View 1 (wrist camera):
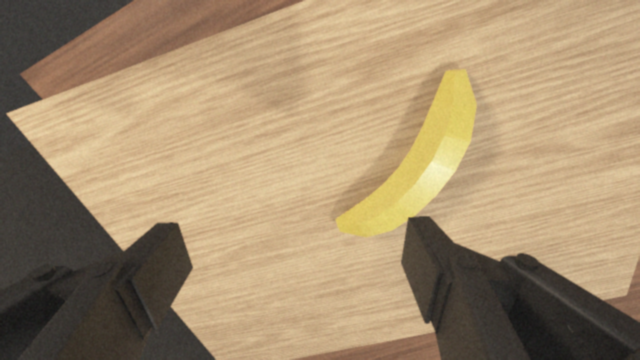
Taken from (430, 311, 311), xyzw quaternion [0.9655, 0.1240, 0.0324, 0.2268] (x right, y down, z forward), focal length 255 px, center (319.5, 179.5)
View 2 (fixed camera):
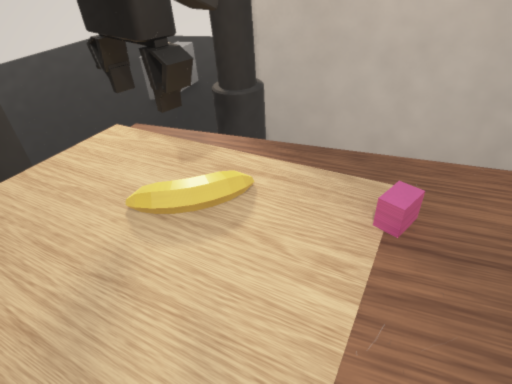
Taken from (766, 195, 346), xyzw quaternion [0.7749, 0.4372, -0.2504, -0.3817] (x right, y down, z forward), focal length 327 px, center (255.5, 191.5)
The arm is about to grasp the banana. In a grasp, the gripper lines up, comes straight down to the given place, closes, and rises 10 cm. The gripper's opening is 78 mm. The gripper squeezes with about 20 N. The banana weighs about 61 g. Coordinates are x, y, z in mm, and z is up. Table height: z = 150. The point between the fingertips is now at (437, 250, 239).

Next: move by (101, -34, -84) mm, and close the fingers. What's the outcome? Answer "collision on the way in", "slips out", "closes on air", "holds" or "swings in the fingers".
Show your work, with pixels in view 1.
Open fingertips: (373, 230) and (476, 228)
Their height above the table: 5 mm
Way in: a finger hits the banana at (373, 235).
Answer: collision on the way in

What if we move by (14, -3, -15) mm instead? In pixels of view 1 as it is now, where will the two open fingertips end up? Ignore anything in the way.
(236, 233) and (421, 229)

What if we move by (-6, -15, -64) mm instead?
(225, 190) and (353, 187)
